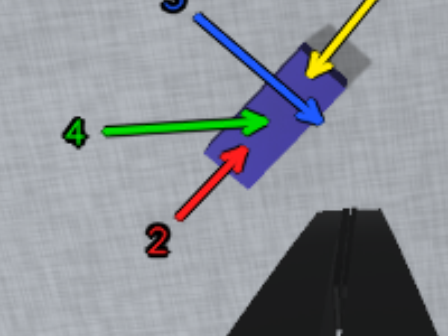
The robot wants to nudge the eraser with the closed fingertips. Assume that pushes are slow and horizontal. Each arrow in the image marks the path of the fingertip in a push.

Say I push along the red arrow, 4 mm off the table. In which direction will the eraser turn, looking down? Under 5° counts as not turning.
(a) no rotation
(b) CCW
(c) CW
a
